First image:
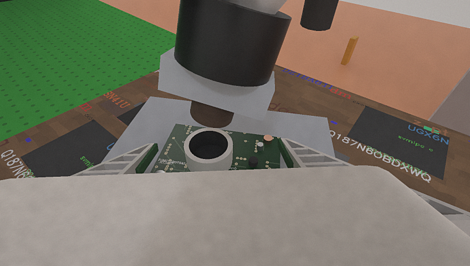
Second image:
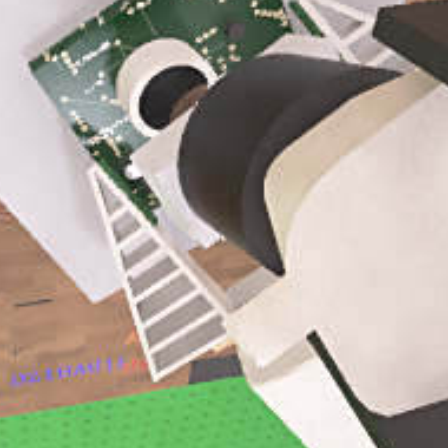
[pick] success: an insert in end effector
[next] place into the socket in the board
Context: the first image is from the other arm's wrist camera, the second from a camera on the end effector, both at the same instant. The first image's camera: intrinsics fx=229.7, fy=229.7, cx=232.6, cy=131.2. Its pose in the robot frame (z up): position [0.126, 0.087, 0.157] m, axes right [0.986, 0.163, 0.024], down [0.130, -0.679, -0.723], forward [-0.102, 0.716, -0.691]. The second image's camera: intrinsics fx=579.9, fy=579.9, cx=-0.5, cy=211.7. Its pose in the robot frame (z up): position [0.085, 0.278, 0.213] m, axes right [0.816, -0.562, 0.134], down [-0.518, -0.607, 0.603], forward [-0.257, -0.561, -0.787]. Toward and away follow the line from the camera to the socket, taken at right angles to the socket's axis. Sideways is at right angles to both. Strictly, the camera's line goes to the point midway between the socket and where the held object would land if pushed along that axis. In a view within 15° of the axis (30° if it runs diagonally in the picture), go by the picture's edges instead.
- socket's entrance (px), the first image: (208, 144)
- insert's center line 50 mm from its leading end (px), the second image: (336, 179)

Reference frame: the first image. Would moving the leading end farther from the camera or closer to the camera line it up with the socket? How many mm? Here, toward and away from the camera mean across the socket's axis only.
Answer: closer, 1.0 mm

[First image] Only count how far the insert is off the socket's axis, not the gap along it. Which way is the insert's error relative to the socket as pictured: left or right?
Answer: Right

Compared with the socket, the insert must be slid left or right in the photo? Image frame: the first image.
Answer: Left
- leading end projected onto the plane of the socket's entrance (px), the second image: (177, 91)
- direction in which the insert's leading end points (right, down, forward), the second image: [-0.19, -0.36, 0.92]
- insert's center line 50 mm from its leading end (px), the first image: (236, 8)

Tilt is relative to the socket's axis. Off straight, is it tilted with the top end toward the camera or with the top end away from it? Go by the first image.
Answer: Top away

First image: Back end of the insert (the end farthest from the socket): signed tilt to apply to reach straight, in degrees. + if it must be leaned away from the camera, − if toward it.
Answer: -8°
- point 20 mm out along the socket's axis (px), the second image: (200, 132)
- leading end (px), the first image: (211, 116)

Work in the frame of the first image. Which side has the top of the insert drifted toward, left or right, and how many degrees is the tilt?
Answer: Right, 14°

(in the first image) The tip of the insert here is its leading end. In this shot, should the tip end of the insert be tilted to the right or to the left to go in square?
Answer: It should be tilted to the right.
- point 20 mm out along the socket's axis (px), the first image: (206, 116)
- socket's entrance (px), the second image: (173, 99)
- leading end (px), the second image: (203, 123)
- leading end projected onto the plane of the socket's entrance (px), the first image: (212, 142)
